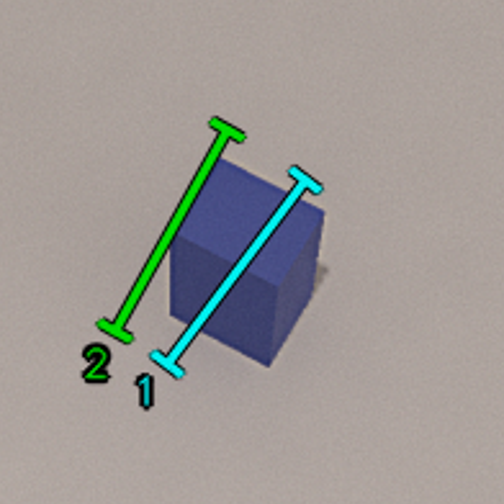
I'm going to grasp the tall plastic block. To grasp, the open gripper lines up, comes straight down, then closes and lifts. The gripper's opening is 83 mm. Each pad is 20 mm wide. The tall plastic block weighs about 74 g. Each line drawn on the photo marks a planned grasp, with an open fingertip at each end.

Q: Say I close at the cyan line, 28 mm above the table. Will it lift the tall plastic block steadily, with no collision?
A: Yes
